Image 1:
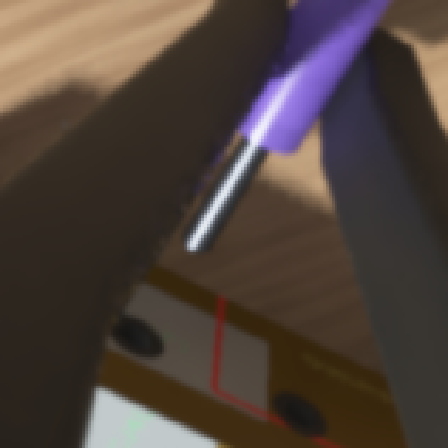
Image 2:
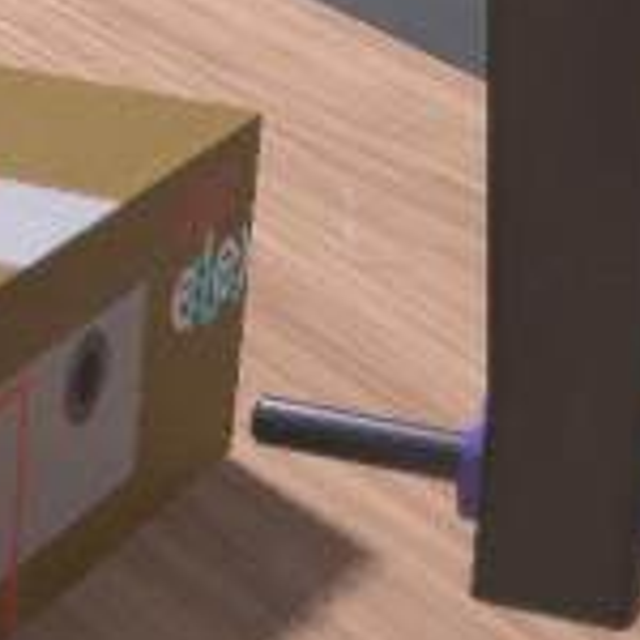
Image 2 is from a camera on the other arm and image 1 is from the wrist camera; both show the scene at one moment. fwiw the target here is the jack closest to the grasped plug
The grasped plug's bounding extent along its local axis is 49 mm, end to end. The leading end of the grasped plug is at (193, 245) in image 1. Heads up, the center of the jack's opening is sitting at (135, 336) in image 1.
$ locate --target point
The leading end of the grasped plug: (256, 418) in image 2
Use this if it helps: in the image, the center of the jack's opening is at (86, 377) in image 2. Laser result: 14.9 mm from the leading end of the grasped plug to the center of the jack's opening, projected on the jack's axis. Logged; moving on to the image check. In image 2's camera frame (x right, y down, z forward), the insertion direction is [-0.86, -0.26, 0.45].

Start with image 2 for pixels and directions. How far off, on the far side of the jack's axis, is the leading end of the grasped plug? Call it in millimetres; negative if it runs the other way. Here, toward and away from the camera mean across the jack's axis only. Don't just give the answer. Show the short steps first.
Image 2: leading end at (256, 418), jack at (86, 377)
Image 1: leading end at (193, 245), jack at (135, 336)
Let g be the gap along the axis, d the offset away from image 2's camera, and s the offset downward in image 2
s ≈ 0.2 mm
In image 2 it looks 13.8 mm out along the axis: 0.92 g + 0.38 d = 13.8
In image 1 it looks 0.1 mm across the axis (right is positive): -0.98 d + 0.21 s = 0.1
Solving: g = 15.0 mm, d = -0.1 mm
Final answer: -0.1
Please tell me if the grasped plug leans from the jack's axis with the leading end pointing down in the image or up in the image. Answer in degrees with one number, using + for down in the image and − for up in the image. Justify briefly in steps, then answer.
Leading end at (256, 418)
10 mm back along its center line: (376, 441)
If it were straight, that would be at (375, 445)
The difference has a component of 3.8 px up in the image
At about 13.02 px/mm, that's 3.8 / 13.02 = 0.3 mm
Its tail end leans asin(0.3 / 10) = 2° that way, so its leading end points down in the image
Final answer: 2
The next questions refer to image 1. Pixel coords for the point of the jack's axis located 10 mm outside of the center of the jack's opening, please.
(173, 276)
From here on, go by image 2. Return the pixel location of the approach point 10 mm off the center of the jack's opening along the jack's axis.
(199, 403)
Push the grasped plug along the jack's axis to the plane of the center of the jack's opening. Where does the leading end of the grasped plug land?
(85, 379)
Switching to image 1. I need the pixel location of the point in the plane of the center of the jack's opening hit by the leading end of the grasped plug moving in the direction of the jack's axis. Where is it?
(136, 336)
